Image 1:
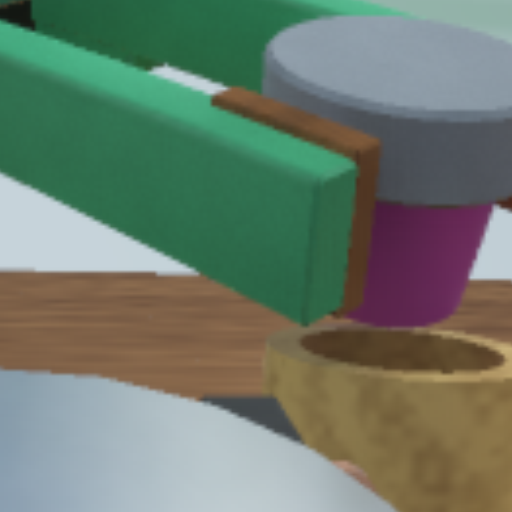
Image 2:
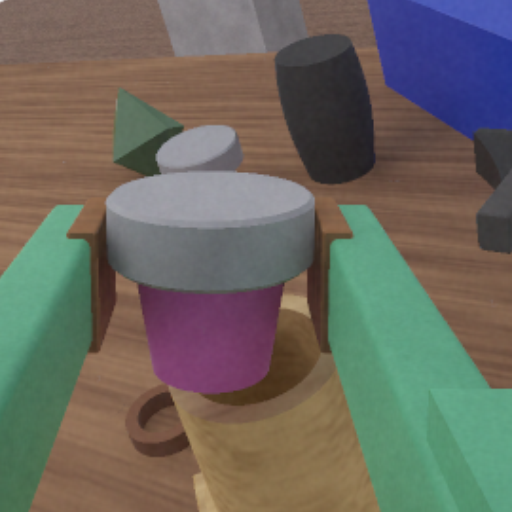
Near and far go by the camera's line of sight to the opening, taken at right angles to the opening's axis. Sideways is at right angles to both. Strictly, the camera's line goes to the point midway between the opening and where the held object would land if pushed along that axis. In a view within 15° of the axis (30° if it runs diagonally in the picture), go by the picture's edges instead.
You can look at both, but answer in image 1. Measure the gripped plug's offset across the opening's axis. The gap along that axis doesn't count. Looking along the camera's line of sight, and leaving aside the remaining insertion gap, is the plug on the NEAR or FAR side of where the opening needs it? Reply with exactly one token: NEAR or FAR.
FAR
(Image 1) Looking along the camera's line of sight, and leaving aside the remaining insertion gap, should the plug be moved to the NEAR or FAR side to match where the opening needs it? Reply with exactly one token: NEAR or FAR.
NEAR
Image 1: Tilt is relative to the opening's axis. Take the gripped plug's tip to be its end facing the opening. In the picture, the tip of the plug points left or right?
left
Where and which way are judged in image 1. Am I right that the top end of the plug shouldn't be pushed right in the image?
Yes
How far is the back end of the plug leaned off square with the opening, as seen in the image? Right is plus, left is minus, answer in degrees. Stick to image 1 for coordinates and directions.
4°
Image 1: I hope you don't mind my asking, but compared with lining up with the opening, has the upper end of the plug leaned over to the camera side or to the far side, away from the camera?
Camera side
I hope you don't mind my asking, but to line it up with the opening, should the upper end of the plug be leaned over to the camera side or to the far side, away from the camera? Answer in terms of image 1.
Far side
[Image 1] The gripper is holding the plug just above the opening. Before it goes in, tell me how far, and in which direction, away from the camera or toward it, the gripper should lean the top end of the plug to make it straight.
21 degrees, away from the camera
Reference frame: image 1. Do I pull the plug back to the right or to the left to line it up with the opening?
right
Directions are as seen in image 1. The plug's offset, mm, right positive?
-4 mm
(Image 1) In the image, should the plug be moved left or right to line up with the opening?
Right
